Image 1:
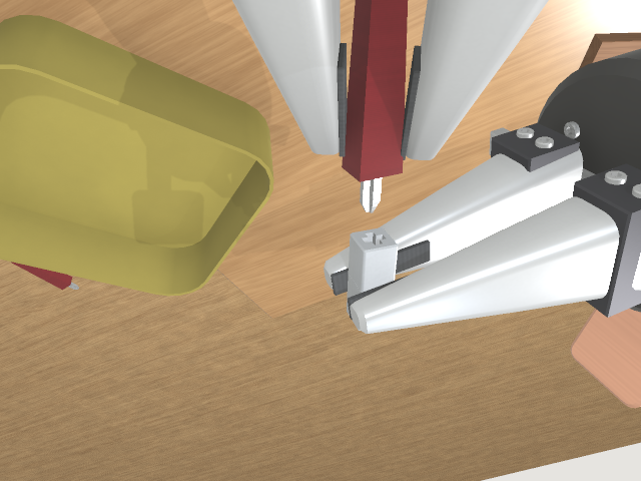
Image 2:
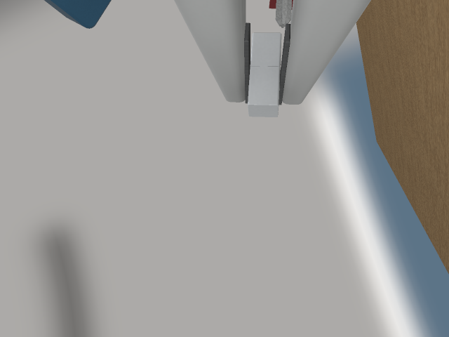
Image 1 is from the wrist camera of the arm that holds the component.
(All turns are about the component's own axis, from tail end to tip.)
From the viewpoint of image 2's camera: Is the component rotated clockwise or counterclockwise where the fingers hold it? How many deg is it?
Clockwise, 31°
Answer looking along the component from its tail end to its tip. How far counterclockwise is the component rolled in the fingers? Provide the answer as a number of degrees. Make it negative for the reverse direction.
31
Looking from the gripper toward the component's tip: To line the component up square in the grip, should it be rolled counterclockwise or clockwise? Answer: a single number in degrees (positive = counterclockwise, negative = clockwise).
-31
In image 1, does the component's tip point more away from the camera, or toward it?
Away
